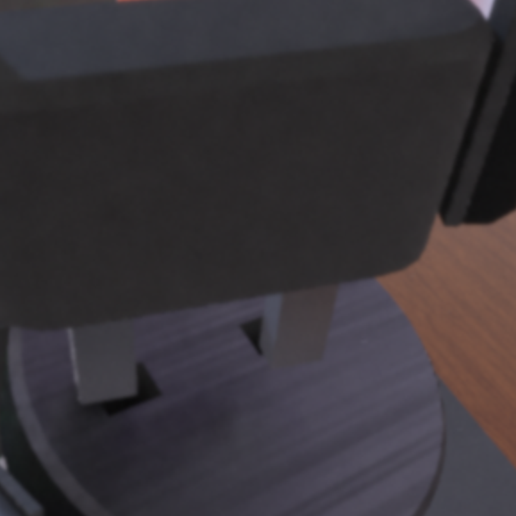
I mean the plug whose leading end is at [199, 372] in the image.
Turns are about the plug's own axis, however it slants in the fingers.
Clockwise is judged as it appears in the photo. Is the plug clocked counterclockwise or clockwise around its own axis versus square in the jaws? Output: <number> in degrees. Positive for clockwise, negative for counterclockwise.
-13.2
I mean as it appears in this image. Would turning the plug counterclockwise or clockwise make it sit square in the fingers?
Clockwise
